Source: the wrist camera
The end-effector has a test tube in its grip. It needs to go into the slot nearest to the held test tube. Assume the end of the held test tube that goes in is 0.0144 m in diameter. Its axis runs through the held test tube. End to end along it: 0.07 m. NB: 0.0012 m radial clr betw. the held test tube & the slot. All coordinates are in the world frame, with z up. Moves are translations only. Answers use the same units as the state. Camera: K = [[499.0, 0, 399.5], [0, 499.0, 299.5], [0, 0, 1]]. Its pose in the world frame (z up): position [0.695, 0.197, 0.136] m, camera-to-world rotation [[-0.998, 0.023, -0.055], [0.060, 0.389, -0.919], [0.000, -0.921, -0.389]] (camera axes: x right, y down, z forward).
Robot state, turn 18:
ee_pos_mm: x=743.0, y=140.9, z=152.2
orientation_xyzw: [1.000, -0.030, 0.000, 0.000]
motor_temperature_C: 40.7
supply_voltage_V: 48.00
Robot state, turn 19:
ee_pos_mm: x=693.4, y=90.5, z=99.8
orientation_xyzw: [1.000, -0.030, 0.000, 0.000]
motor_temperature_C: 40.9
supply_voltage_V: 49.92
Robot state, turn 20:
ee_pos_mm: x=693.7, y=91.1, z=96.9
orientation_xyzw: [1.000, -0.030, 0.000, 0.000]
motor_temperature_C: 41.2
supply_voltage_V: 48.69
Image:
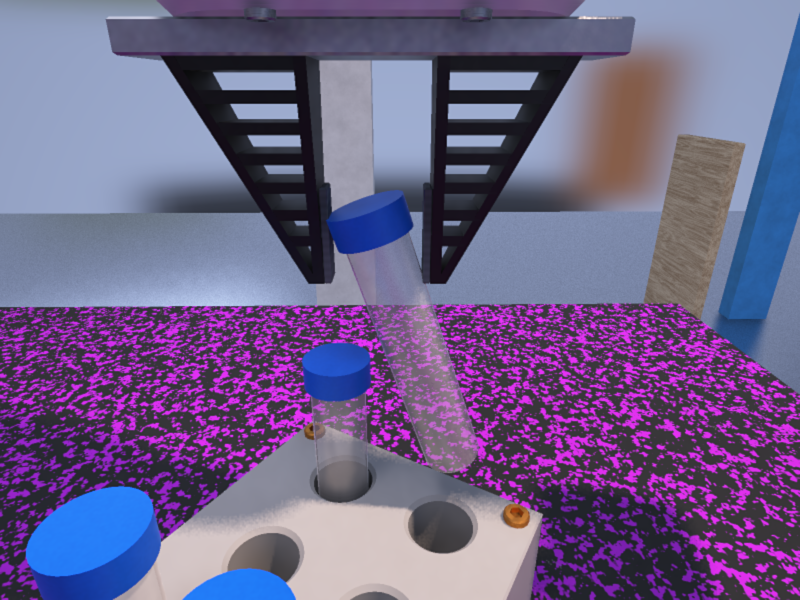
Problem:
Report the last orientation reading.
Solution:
[1.000, -0.030, 0.000, 0.000]

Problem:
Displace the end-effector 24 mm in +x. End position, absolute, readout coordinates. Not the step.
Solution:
x=717.7, y=91.1, z=96.9

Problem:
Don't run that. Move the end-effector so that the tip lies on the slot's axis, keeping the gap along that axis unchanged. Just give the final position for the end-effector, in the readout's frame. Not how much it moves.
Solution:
x=697.9, y=100.7, z=96.9

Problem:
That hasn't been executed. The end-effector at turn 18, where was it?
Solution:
x=743.0, y=140.9, z=152.2
